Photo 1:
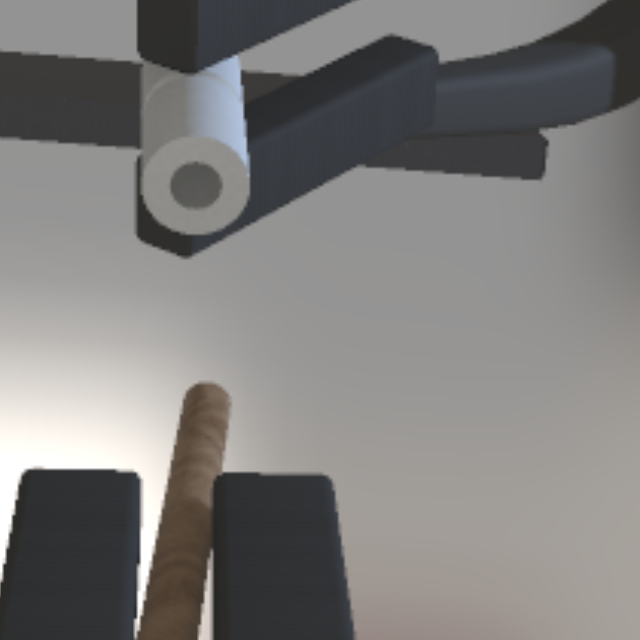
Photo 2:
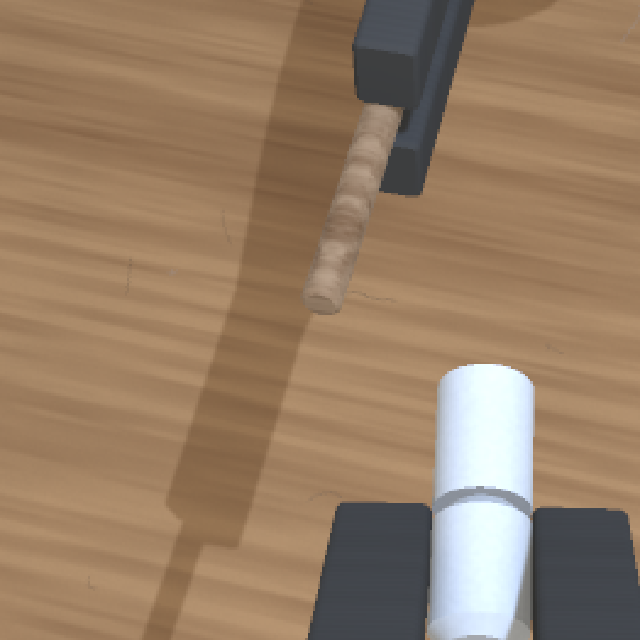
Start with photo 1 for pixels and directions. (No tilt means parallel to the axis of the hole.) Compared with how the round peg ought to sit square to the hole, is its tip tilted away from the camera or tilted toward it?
Away from the camera
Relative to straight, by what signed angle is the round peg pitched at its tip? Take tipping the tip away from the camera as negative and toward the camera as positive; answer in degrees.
-10.4°
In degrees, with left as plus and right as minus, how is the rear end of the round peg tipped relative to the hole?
+4.2°
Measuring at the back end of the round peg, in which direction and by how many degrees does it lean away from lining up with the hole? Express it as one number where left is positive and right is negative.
+4.2°
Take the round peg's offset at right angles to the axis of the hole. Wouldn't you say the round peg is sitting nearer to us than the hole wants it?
No
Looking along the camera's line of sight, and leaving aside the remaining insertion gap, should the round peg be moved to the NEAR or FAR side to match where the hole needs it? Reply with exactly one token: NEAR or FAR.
NEAR
